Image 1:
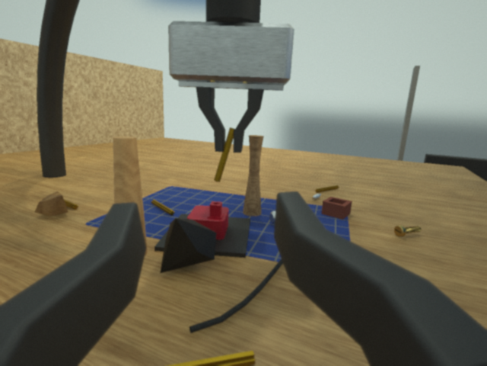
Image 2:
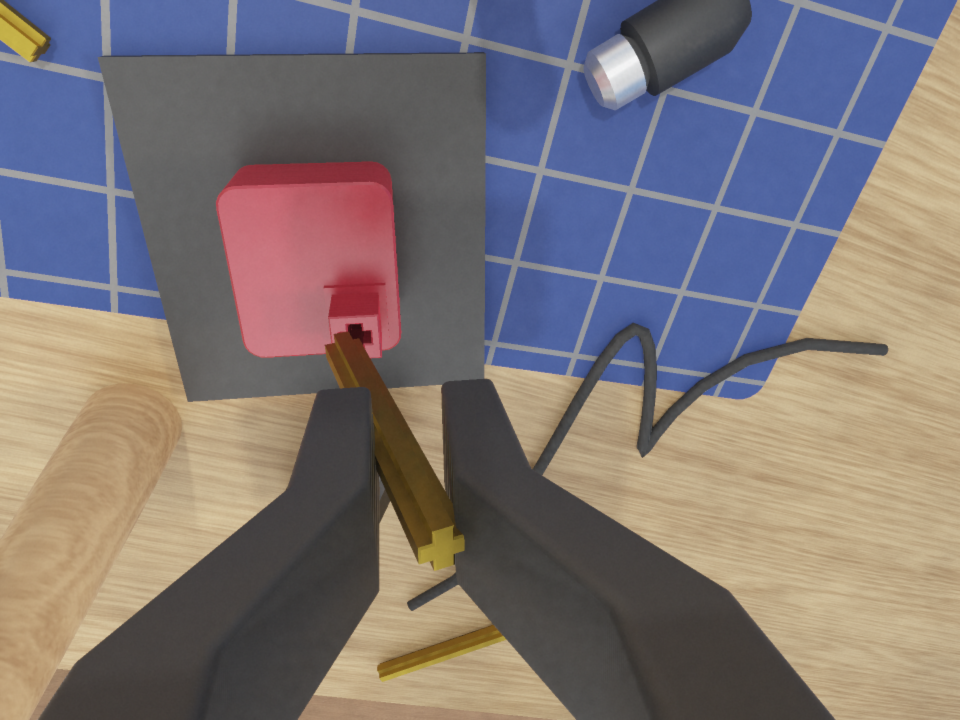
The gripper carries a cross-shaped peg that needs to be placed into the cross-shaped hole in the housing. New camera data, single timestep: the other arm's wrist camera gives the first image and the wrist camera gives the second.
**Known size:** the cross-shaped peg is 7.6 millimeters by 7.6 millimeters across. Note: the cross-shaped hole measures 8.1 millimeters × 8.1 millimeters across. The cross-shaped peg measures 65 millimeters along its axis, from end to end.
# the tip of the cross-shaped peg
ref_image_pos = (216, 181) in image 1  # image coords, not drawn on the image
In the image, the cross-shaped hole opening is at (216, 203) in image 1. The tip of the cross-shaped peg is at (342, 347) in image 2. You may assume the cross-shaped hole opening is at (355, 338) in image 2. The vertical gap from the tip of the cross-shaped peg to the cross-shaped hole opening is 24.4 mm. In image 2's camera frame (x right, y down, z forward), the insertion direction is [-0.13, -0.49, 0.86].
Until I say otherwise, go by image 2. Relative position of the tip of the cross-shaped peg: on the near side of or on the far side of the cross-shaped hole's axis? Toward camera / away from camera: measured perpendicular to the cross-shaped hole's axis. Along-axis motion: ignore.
Near side

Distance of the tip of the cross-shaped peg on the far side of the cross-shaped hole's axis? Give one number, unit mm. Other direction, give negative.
-10

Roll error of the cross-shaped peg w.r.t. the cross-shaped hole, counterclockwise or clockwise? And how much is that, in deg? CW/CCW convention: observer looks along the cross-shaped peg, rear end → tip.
0 degrees

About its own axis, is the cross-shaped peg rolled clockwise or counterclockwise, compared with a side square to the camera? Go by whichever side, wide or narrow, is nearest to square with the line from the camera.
Clockwise
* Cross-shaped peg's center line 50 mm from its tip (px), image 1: (229, 141)
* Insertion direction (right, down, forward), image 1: [-0.04, 0.97, 0.26]
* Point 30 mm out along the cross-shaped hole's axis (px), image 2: (351, 400)
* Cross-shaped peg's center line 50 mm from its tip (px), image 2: (411, 484)
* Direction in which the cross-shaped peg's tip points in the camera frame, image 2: [-0.39, -0.45, 0.80]
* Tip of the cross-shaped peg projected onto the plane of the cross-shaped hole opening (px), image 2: (347, 301)
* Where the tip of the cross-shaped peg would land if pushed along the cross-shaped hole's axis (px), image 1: (216, 200)
